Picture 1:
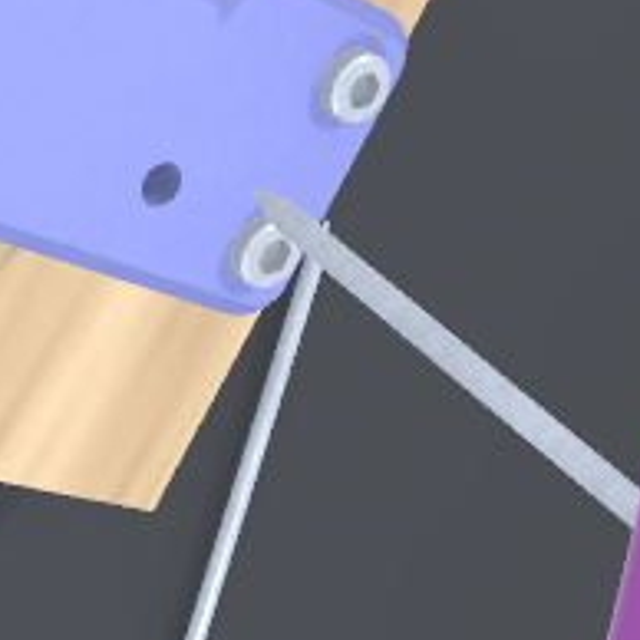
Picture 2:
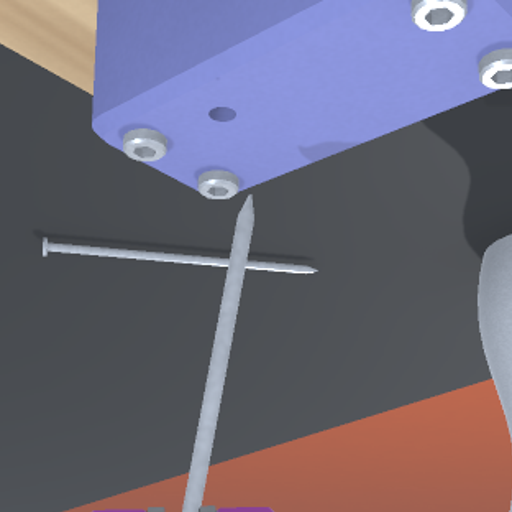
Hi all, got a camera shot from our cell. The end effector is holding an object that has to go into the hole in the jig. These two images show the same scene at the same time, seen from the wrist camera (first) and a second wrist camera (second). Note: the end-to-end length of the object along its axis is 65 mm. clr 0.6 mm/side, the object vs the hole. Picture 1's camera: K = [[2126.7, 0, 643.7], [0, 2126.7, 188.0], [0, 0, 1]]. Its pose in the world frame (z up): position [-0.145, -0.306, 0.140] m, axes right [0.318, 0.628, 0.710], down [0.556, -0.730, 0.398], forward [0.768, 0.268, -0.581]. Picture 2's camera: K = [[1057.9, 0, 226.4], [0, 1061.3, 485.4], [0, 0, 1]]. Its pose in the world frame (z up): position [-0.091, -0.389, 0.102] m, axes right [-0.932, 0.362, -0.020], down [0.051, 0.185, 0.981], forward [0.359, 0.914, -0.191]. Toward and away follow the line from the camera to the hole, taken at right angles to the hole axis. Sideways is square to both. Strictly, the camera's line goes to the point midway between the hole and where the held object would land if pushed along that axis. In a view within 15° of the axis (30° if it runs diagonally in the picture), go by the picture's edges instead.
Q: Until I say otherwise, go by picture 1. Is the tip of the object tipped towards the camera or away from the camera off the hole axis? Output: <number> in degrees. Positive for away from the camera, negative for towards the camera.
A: -7.4

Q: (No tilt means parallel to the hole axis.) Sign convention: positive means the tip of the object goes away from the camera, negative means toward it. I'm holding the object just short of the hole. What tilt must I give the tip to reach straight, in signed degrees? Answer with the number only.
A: 7.4

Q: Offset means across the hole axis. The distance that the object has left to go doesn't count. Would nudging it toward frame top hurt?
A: Yes

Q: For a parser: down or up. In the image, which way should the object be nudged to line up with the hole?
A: down

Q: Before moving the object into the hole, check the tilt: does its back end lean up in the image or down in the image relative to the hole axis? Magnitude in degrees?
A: down, 5.0 degrees

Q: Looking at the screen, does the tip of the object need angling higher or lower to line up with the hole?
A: Lower

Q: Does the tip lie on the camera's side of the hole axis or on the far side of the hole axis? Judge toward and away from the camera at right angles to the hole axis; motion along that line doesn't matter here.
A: camera's side

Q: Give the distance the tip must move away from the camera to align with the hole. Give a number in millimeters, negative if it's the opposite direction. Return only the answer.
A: +2.1
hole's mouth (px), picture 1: x=161, y=184
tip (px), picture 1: x=252, y=189
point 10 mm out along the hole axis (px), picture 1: x=255, y=248
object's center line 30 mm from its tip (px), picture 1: x=592, y=472
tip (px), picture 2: x=250, y=194
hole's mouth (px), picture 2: x=222, y=114
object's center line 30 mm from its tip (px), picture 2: x=202, y=451
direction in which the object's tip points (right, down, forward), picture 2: [0.18, -0.97, 0.19]
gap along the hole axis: 8.9 mm
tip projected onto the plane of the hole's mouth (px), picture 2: x=251, y=121
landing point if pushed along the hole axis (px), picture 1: x=168, y=133
